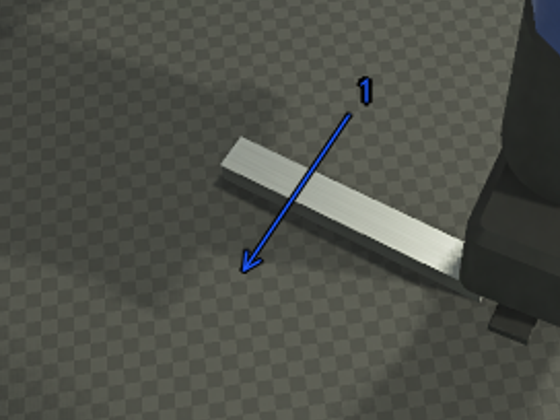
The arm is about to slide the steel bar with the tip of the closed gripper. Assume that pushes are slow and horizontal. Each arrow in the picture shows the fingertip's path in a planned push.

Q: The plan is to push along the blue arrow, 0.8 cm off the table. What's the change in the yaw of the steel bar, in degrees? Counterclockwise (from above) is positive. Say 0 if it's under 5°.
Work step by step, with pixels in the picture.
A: The push goes from (348, 115) to (244, 269).
In the picture, it goes mostly down.
The center of mass is at (357, 217).
The push's line passes left of the center of mass.
Pushing down, left of the center of mass, turns it counterclockwise.
Answer: 45
